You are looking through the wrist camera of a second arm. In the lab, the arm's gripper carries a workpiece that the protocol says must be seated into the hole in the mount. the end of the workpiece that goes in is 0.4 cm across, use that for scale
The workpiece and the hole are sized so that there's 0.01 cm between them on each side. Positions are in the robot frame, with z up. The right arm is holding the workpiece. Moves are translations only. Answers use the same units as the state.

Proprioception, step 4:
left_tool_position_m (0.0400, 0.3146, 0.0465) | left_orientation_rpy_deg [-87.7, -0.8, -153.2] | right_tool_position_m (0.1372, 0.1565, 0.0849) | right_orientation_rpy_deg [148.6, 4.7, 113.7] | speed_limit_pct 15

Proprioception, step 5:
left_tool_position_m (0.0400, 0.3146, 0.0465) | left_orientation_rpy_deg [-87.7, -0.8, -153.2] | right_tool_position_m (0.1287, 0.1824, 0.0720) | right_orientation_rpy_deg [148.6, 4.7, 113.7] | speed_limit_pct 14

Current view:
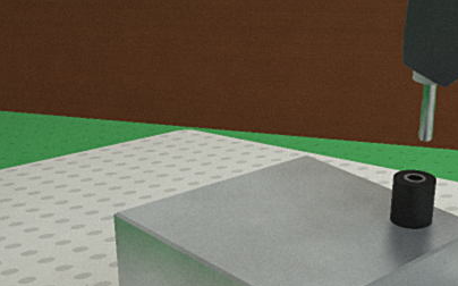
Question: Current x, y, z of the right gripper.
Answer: (0.1287, 0.1824, 0.0720)

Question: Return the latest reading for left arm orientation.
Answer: [-87.7, -0.8, -153.2]

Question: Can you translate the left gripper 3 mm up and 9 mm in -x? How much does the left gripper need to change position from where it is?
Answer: (-0.0090, 0.0000, 0.0030)
